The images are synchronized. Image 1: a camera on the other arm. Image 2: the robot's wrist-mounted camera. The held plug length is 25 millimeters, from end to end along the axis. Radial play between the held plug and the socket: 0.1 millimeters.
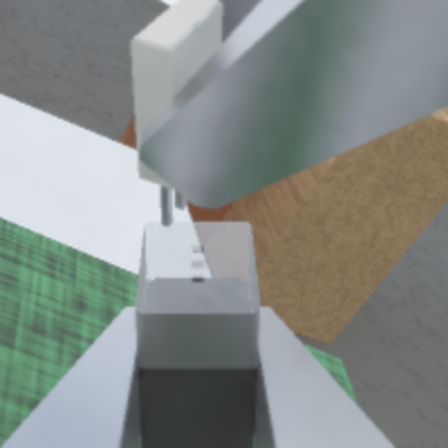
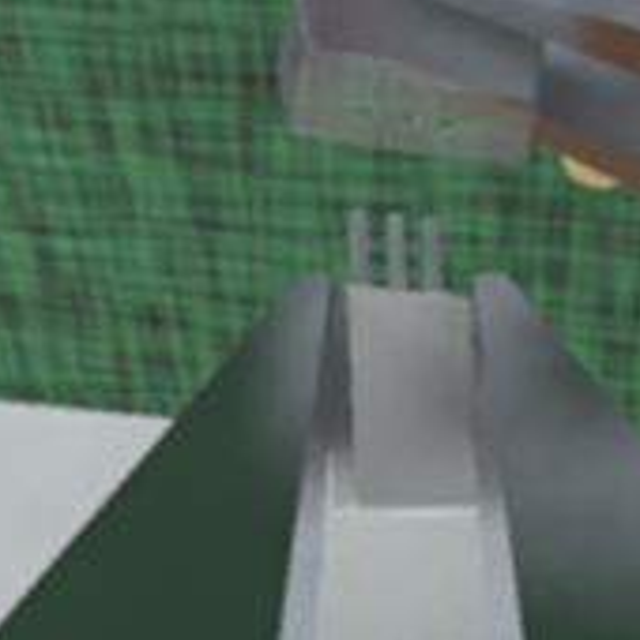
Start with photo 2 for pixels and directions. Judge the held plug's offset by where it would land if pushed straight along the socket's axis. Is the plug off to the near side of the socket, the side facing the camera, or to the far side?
far
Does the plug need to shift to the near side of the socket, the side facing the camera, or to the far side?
near
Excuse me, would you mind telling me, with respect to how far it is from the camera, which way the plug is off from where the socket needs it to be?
Too far from the camera
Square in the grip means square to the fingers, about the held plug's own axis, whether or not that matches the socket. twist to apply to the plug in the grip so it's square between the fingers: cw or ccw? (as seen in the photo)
ccw
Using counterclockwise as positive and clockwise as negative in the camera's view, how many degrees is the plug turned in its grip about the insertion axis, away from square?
-27°
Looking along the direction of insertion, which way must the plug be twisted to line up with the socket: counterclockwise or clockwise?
counterclockwise
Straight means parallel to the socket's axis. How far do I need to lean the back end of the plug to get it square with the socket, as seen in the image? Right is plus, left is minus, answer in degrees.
-12°
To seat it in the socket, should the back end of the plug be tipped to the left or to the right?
left
